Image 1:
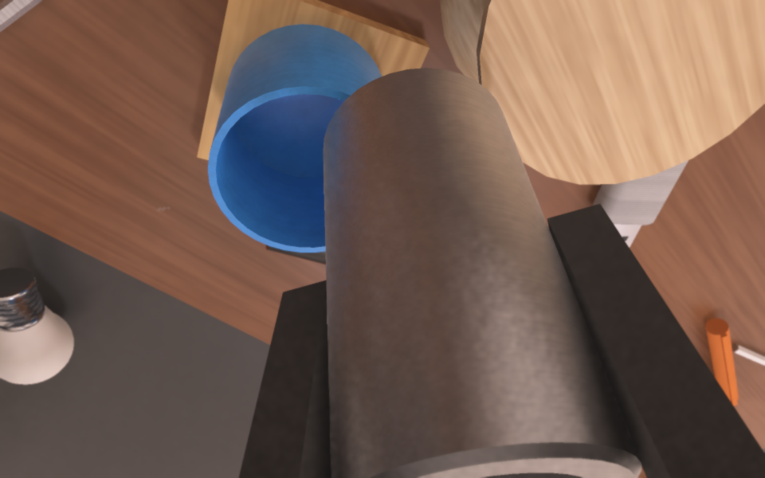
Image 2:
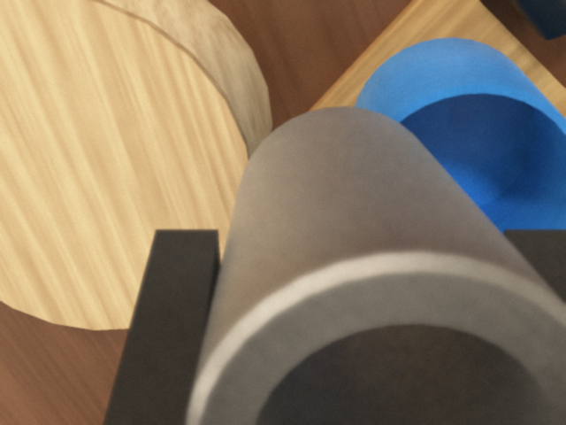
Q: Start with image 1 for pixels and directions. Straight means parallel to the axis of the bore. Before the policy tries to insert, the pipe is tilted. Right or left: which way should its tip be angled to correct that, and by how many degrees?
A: Left, 3 degrees
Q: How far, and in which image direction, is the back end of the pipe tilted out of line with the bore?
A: 3° to the left
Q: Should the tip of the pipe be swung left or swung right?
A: It should be swung left.
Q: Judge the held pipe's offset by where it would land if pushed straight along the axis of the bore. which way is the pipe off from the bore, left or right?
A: right
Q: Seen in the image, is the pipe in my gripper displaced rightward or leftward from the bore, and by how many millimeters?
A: Rightward, 18.8 mm
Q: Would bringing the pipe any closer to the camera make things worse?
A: Yes
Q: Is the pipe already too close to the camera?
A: Yes
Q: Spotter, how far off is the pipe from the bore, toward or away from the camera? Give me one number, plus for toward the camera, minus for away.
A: +5.1 mm
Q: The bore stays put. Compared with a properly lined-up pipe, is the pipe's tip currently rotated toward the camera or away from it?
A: The tip is rotated 9° toward the camera.
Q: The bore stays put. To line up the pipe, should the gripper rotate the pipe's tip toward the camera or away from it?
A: Rotate the tip 9° away from the camera.
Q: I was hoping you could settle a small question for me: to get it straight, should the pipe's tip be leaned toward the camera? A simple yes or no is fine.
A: No
